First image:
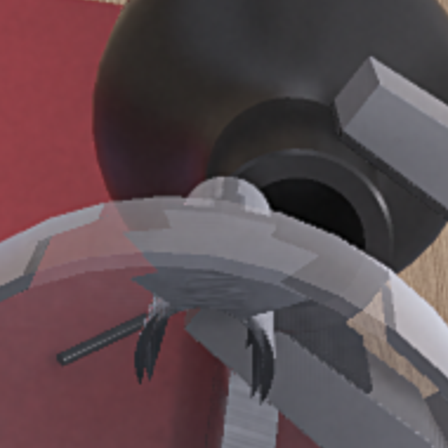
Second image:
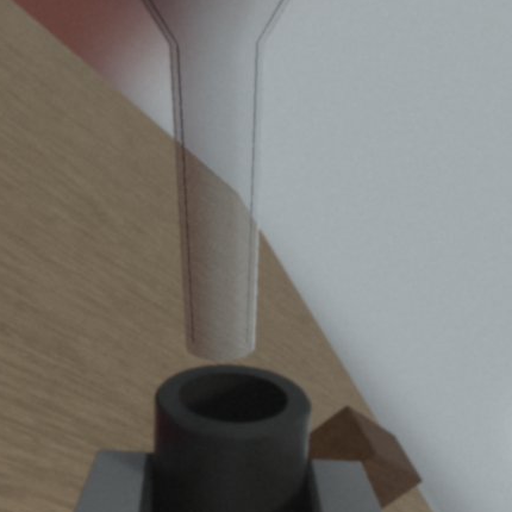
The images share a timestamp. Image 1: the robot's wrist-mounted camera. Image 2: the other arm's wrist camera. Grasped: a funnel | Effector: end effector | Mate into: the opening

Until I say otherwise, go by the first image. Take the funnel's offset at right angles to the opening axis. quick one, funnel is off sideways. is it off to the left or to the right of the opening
to the left

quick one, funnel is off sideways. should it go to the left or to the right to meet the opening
to the right

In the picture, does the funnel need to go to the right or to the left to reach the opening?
It needs to go to the right.

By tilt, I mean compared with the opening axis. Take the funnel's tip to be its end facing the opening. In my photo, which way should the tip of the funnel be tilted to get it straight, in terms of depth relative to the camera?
Away from the camera

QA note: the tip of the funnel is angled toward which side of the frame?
Right

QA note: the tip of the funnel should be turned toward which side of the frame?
Left

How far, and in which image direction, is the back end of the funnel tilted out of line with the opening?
2.3° to the left

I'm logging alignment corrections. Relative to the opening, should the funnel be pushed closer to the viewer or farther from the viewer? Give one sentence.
It should be pushed farther from the viewer.

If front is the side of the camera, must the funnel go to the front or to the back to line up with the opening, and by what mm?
To the back, 3.3 mm.

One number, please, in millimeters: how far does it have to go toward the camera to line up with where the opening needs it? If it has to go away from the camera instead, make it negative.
-3.3 mm
